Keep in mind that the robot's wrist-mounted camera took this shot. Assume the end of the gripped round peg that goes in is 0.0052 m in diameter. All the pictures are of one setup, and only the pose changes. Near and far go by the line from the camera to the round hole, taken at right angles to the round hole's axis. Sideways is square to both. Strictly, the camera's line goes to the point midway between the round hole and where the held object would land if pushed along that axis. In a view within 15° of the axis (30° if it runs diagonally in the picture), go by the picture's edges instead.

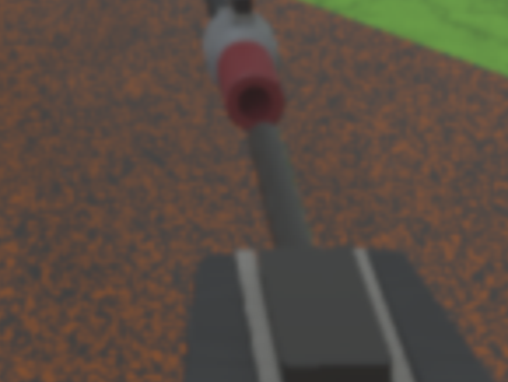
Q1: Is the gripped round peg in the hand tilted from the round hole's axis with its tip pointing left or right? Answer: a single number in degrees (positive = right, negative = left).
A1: 0
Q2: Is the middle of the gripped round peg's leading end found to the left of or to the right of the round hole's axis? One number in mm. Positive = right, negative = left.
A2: 0.0
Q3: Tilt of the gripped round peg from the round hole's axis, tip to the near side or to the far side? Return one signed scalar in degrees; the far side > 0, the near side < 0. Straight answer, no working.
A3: 0
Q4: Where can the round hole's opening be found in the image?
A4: (254, 103)
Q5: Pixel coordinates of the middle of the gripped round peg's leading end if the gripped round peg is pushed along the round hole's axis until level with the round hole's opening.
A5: (254, 103)

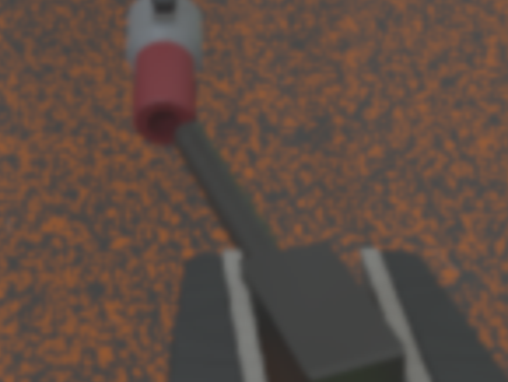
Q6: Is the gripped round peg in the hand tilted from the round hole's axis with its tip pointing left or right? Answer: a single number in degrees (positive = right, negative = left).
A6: -18
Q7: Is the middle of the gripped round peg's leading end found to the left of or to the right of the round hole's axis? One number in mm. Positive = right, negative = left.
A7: 3.8
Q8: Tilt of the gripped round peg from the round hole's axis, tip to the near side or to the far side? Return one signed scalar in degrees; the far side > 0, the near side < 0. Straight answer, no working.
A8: 18
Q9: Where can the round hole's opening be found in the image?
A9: (164, 124)
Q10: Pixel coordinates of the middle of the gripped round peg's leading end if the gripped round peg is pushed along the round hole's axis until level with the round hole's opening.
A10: (188, 117)

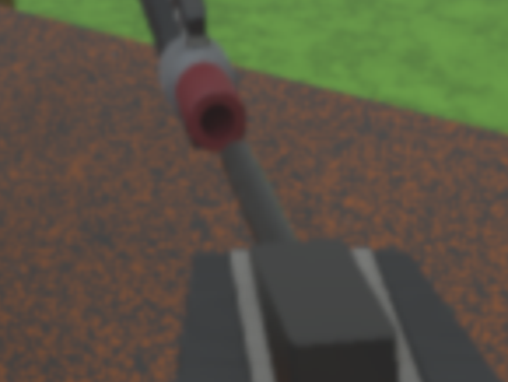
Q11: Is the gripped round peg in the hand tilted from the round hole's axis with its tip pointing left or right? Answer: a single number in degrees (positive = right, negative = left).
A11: 0
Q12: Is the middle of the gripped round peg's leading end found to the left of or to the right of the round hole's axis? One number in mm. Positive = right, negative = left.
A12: 0.4
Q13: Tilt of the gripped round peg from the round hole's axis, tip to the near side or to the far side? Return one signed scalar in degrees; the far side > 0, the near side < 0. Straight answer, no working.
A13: 0
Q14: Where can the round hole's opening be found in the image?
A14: (217, 121)
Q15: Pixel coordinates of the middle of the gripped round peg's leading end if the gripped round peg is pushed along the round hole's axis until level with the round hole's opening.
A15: (225, 132)

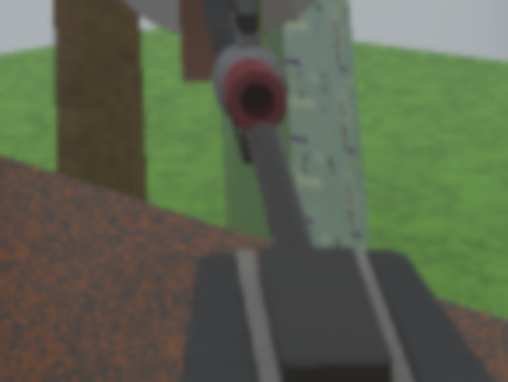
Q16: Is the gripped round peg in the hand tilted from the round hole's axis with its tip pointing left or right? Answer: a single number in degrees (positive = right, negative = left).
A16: -3
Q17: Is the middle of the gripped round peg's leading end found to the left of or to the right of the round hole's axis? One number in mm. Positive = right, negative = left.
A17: 0.1
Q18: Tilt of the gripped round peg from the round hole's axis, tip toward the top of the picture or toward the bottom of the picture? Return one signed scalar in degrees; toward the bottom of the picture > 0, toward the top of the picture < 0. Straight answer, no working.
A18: -18
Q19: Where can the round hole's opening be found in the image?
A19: (257, 100)
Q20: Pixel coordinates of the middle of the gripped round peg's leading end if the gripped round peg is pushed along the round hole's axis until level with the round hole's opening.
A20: (259, 126)

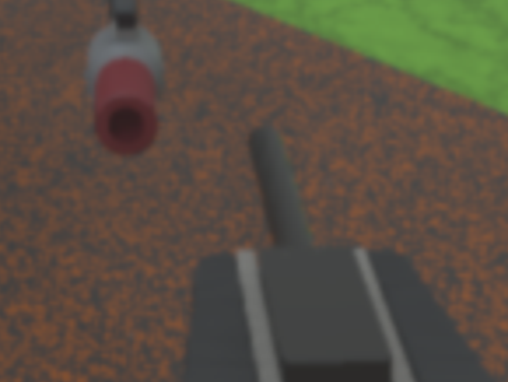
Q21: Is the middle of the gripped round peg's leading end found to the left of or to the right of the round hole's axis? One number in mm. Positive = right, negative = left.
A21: 20.7
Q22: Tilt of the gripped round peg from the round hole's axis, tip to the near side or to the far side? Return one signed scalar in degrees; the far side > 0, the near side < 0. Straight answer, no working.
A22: 1
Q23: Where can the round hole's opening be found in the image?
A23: (126, 125)
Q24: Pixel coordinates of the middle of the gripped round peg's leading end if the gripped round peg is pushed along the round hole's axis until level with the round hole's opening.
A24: (264, 141)

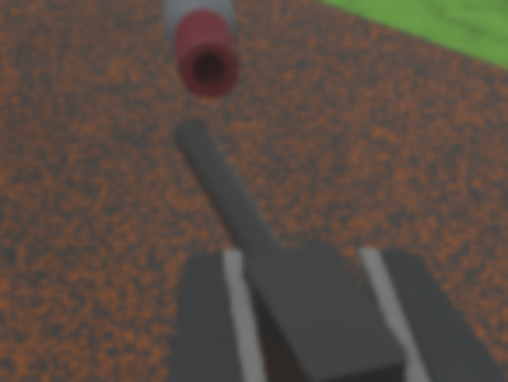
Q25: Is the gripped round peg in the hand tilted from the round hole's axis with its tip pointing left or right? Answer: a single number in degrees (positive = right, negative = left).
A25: -14
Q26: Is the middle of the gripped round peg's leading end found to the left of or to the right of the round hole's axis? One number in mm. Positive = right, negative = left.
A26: -4.5
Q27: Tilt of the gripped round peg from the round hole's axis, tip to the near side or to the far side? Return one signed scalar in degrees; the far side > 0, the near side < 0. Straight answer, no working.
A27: -5
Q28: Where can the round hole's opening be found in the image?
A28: (209, 70)
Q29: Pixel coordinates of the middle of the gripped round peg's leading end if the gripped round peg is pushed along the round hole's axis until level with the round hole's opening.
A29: (185, 97)
